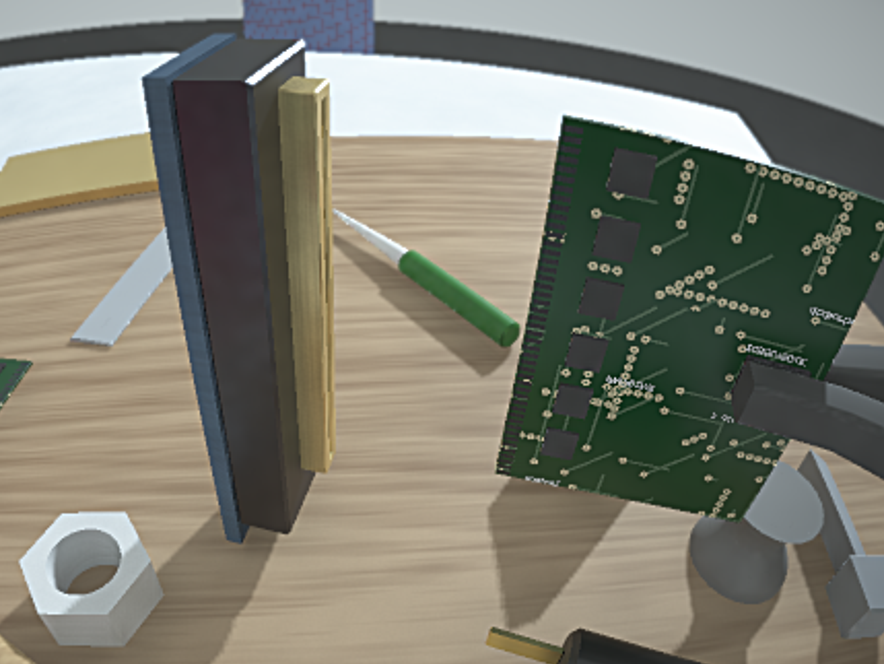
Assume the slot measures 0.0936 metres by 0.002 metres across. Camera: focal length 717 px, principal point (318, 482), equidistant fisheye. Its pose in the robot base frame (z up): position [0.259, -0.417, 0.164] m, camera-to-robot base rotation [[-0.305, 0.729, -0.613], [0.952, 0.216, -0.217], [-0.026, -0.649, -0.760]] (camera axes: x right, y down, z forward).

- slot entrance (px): (328, 307)
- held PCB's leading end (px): (525, 324)
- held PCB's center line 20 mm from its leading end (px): (617, 342)
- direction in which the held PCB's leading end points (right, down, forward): [-0.96, -0.19, 0.20]
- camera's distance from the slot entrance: 15.6 cm
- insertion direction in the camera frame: [-0.95, -0.22, 0.22]
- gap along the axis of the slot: 42.0 mm
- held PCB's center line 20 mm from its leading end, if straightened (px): (617, 344)
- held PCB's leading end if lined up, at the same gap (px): (522, 344)
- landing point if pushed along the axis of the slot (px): (334, 288)
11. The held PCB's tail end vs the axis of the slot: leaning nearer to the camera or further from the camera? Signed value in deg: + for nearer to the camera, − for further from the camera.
-1.5
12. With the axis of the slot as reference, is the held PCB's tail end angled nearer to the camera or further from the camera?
further
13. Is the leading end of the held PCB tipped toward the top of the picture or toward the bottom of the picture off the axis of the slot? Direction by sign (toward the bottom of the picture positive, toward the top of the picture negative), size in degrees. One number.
1.2
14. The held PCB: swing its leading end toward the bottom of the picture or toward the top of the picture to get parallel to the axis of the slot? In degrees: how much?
1.2° up
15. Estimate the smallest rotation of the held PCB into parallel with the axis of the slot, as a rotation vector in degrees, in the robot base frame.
[0, 0, -2]
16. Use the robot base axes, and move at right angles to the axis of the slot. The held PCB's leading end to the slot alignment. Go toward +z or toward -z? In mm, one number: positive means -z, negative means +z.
2.1
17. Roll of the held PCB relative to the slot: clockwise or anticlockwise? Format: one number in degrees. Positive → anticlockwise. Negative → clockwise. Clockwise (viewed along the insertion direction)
0.0
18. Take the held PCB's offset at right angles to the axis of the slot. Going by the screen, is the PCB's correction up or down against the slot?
The correction is down on the screen.
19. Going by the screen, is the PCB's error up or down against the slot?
The error is up on the screen.
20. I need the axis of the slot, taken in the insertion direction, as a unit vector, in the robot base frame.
[0.00, -1.00, 0.00]
